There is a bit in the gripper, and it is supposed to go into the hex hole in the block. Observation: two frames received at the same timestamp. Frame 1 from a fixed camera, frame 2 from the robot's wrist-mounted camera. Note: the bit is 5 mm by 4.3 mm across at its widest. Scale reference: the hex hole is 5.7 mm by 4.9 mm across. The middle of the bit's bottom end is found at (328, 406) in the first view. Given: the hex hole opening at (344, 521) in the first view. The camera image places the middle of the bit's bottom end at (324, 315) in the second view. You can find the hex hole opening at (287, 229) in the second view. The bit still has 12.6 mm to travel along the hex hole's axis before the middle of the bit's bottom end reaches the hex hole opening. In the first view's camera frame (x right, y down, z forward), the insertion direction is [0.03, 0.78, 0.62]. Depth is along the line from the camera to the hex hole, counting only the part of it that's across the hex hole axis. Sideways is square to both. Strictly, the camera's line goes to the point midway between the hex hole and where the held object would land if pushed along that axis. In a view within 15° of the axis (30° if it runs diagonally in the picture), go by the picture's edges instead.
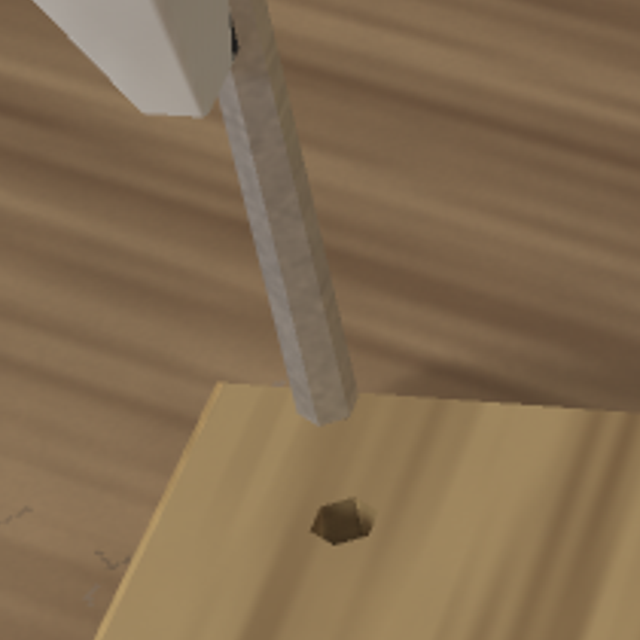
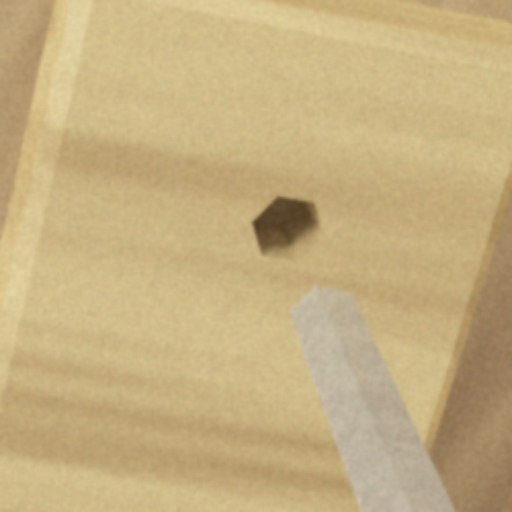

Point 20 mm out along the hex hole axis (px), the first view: (304, 335)
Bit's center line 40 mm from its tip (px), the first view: (234, 15)
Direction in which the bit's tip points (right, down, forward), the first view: [0.04, 0.75, 0.66]
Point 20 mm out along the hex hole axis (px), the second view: (356, 360)
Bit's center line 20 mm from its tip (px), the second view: (395, 483)
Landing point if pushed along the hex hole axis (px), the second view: (285, 237)
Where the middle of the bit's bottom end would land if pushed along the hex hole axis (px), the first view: (353, 521)

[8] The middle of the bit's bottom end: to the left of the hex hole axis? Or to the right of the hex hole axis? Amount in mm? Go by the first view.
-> Right, 0.6 mm

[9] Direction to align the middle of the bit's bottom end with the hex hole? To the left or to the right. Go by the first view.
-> Left

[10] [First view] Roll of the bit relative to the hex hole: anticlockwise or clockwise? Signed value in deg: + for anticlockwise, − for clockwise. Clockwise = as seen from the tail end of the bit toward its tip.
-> 0

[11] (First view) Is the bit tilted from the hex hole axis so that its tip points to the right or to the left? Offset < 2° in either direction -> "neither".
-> neither

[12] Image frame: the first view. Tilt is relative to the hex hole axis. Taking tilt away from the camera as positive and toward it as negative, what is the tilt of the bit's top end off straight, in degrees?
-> -2°

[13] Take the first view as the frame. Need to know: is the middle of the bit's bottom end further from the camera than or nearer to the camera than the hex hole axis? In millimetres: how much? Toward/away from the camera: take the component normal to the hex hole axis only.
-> Nearer, 0.3 mm

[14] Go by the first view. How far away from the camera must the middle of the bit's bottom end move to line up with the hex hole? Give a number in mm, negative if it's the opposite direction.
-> 0.3

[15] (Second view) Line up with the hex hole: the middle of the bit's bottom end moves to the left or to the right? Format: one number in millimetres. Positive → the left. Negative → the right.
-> -0.5
